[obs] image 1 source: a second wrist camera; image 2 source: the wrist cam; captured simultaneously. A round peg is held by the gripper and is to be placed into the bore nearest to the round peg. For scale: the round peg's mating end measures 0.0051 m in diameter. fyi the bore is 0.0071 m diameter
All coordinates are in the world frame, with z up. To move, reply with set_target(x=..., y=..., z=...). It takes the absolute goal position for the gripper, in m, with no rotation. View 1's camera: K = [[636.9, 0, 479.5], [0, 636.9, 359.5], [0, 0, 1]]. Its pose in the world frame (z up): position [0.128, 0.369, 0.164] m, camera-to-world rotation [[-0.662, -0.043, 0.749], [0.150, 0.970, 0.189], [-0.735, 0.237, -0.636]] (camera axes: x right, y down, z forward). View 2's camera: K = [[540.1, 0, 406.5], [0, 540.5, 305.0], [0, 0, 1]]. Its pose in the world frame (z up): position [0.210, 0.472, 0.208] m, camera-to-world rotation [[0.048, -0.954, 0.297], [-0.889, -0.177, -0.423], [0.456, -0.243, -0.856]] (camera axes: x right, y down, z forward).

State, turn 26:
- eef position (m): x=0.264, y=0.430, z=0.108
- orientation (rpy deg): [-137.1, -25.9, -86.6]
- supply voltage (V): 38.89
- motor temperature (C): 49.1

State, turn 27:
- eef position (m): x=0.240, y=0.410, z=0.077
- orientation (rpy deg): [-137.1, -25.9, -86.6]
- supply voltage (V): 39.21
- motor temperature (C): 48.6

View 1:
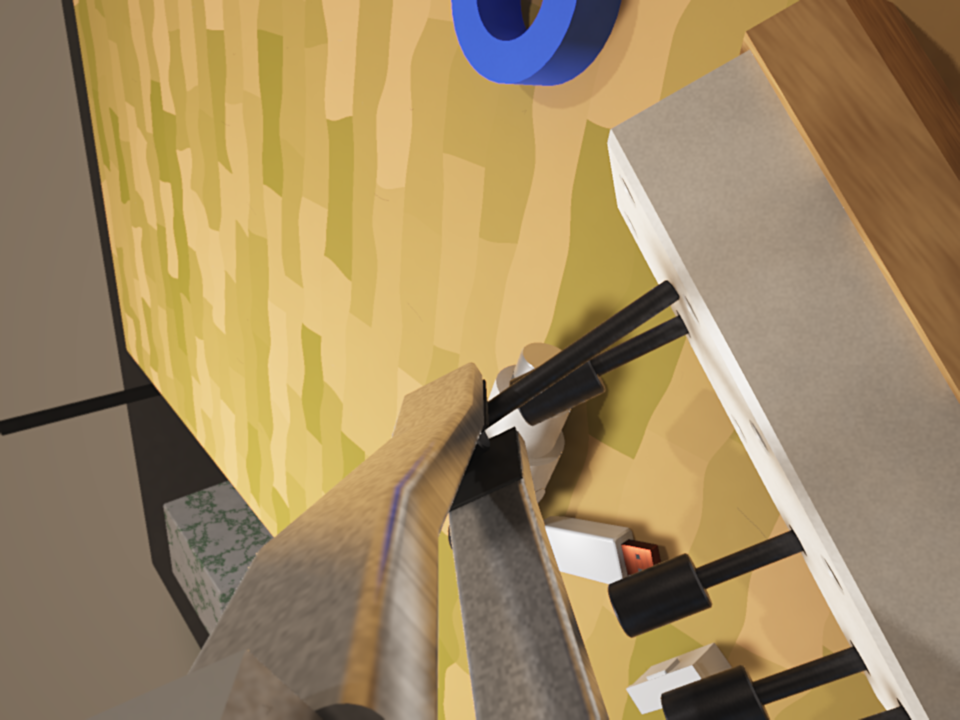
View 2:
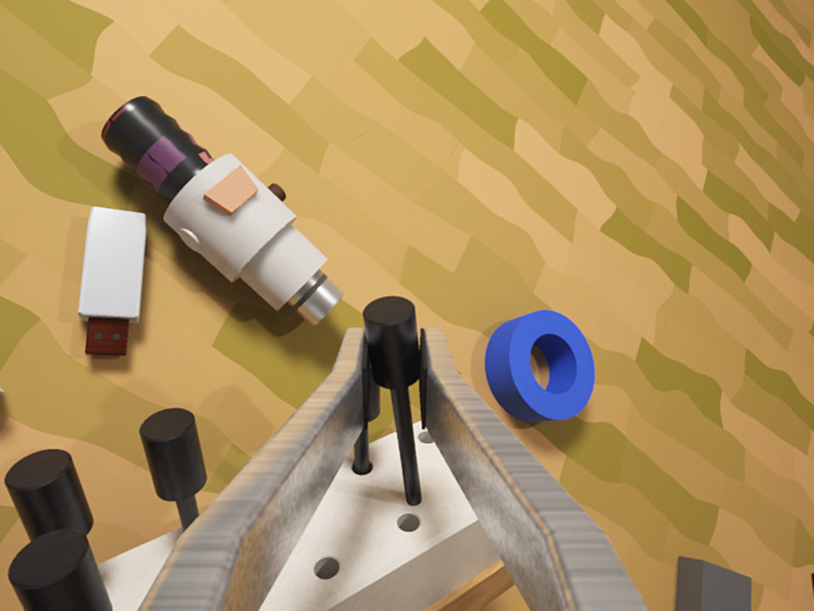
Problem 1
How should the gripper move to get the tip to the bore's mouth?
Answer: set_target(x=0.234, y=0.414, z=0.081)
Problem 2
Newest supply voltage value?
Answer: 39.21 V
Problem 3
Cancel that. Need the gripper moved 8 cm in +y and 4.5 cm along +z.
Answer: set_target(x=0.240, y=0.490, z=0.122)
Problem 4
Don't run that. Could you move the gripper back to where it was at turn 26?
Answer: set_target(x=0.264, y=0.430, z=0.108)
